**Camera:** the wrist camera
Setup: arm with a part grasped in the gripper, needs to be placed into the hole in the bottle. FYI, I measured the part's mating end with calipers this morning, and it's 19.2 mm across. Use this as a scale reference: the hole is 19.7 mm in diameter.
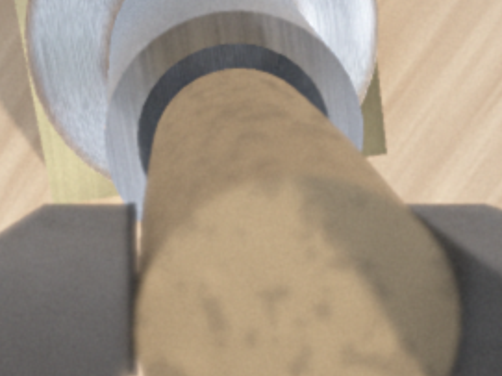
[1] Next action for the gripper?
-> It's lined up and straight, so guide it straight in.
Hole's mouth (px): (233, 138)
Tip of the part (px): (237, 151)
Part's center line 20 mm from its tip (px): (258, 215)
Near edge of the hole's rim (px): (205, 48)
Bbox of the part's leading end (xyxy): [153, 68, 321, 230]
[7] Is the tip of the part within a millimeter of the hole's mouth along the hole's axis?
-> No
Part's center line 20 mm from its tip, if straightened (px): (258, 219)
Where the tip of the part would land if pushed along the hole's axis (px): (233, 138)
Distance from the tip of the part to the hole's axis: 0 mm
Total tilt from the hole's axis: 1°
